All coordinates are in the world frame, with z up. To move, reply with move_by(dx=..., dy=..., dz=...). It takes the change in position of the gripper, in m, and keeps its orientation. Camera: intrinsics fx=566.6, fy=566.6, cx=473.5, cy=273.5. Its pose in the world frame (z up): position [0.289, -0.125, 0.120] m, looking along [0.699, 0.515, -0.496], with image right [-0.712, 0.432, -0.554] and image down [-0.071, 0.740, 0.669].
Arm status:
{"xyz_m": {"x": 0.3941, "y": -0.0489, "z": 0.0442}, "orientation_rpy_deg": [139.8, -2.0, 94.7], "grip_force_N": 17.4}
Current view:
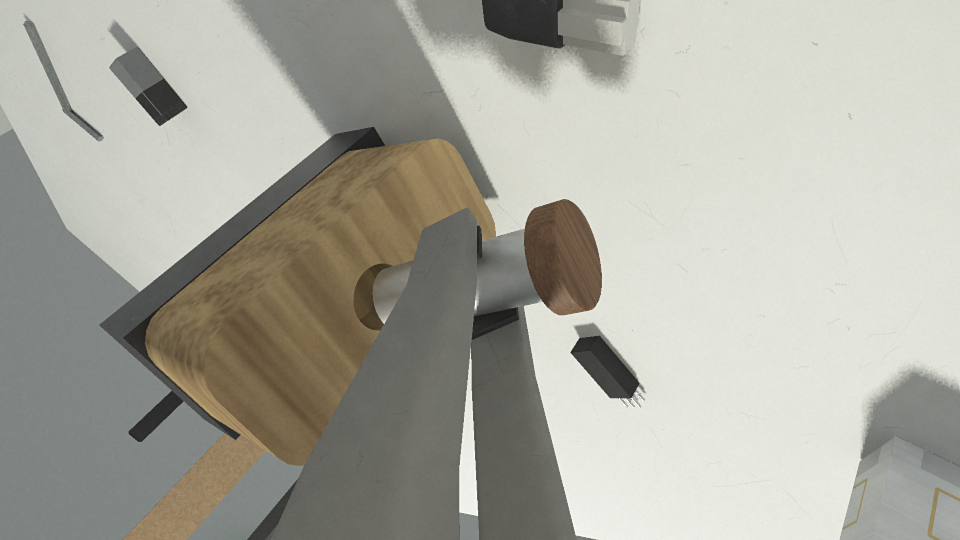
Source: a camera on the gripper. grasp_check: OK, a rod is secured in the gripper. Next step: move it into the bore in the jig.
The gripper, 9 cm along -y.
move_by(dx=0.0000, dy=-0.0900, dz=0.0000)
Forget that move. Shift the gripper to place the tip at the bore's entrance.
move_by(dx=0.0063, dy=0.0001, dz=0.0000)
